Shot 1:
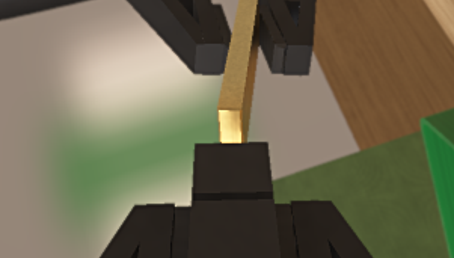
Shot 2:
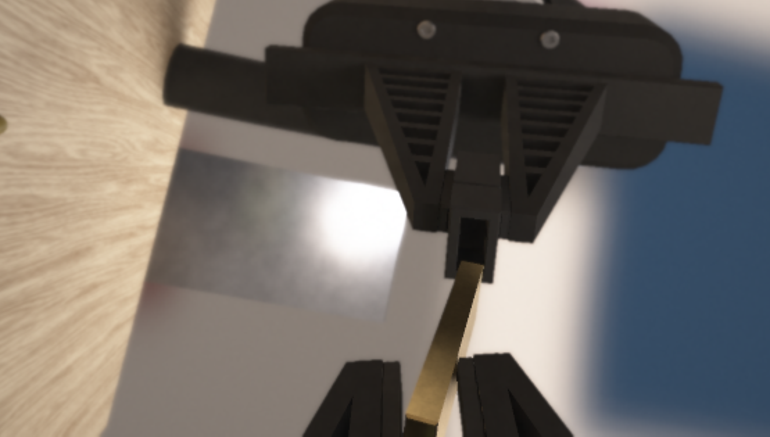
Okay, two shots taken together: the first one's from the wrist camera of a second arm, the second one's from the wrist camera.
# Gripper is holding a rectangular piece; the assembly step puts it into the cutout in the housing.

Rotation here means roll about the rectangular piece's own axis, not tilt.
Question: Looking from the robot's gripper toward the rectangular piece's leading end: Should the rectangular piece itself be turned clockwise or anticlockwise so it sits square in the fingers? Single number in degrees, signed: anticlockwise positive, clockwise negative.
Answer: 9
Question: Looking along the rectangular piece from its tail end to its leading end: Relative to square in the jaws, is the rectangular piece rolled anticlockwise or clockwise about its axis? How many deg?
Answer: Clockwise, 9°
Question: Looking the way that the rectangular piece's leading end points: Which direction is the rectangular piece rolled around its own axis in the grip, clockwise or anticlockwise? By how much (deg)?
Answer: Clockwise, 9°
